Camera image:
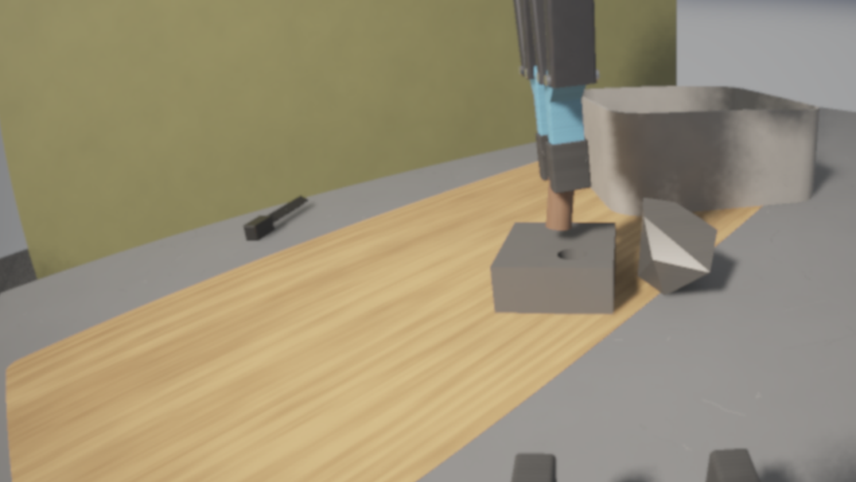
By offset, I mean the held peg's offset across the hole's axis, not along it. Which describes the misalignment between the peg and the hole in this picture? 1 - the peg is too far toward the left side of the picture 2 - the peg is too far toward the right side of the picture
1

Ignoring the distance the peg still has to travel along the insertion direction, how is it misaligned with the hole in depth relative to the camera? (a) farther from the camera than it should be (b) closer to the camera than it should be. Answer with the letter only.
a

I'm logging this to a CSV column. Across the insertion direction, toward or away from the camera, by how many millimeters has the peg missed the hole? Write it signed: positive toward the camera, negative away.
-18

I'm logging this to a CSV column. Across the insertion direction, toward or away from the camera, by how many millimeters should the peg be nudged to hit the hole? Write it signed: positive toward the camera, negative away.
18

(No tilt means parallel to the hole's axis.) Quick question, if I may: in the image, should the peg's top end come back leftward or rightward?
It should come back 6° leftward.
